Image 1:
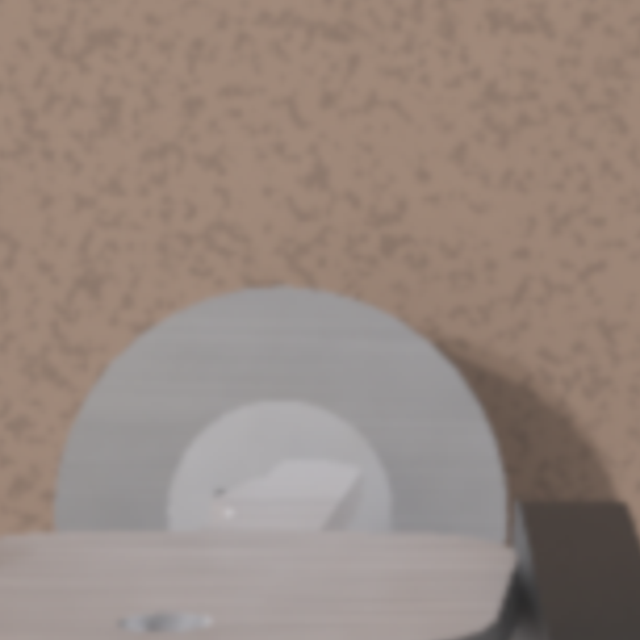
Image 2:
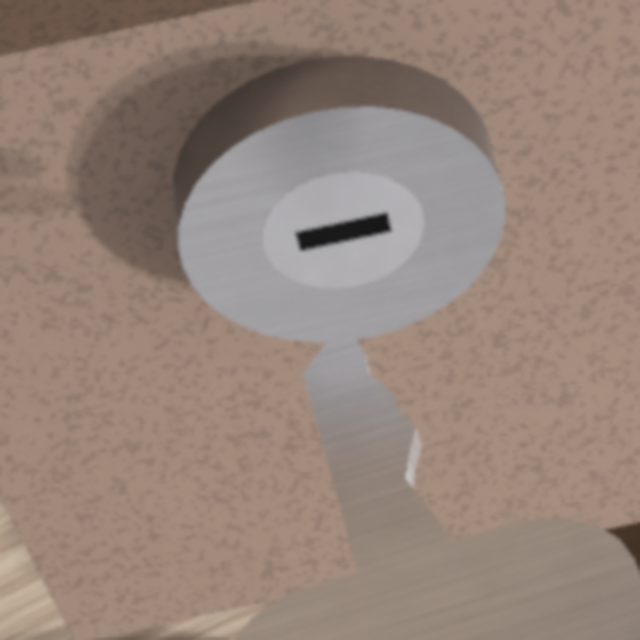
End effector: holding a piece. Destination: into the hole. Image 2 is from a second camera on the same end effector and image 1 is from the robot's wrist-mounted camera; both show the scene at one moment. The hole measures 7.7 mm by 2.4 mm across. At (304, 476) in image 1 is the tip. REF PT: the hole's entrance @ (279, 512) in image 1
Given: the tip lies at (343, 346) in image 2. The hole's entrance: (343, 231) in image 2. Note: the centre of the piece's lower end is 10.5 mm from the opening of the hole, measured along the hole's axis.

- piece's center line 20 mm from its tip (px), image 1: (256, 539)
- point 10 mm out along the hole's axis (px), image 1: (273, 507)
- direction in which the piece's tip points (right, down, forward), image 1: [0.15, -0.11, 0.98]
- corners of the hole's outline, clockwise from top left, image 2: (294, 231), (387, 211), (392, 231), (299, 251)
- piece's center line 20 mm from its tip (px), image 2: (394, 511)
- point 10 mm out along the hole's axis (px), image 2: (360, 322)
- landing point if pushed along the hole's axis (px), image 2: (326, 250)
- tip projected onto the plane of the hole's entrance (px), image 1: (309, 483)

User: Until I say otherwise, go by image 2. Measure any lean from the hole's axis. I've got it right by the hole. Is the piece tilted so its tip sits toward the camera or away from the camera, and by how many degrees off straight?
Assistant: Tip away from the camera, 12°

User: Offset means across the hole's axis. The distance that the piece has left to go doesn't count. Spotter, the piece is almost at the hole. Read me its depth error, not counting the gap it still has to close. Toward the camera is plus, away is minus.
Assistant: -1.8 mm

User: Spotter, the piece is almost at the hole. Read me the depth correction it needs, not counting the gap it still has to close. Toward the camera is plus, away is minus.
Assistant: +1.8 mm

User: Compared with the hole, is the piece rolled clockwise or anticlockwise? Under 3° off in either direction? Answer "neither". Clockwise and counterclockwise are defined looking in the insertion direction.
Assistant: neither

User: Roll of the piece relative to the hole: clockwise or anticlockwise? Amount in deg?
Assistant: 2° anticlockwise

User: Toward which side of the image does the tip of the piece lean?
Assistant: Left

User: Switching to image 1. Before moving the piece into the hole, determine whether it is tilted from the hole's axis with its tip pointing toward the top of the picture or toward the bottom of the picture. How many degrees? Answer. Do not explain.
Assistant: 11° up
